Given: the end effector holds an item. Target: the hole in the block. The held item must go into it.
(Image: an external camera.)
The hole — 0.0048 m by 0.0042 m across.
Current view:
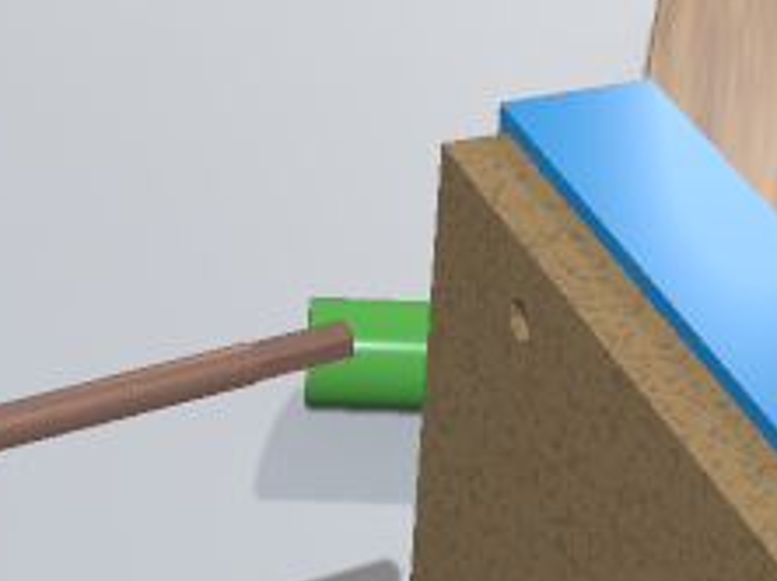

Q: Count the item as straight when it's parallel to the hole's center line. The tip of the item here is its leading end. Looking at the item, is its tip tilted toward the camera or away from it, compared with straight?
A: away
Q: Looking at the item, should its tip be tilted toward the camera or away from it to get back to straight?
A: toward
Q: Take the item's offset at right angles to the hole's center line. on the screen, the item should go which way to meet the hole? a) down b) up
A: a
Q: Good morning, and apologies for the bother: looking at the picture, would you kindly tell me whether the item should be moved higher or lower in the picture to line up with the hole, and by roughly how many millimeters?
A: Lower, by 1.5 mm
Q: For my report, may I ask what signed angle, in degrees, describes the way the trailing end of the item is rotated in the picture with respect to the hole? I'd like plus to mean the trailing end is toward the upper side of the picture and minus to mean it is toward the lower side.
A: -3°
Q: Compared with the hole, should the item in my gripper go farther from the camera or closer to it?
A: It should go farther from the camera.
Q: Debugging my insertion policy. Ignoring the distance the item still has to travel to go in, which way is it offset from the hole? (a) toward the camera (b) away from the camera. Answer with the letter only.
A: a
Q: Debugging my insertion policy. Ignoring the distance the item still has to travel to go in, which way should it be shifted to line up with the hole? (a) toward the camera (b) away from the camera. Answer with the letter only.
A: b
